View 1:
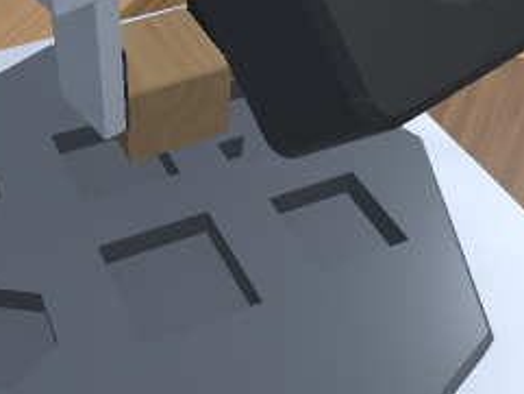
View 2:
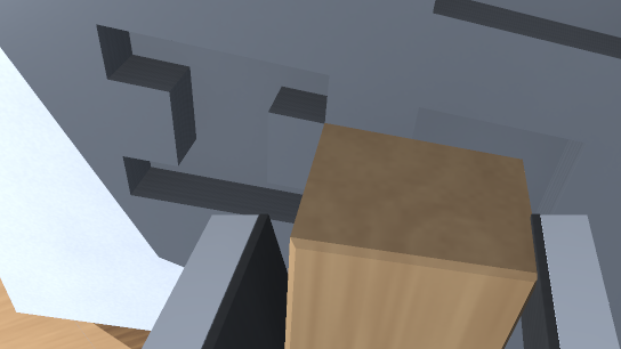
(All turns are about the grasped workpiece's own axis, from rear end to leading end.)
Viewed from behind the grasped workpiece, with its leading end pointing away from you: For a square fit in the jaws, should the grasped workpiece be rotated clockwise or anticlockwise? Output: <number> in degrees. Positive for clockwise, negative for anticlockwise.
-13.9
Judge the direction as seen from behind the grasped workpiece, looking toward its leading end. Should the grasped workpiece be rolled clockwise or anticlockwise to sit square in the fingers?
anticlockwise
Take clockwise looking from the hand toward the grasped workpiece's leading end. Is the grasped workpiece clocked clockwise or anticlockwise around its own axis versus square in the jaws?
clockwise
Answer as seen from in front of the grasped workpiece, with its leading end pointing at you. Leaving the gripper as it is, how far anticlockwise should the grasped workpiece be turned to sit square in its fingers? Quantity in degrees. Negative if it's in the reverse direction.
-13.9
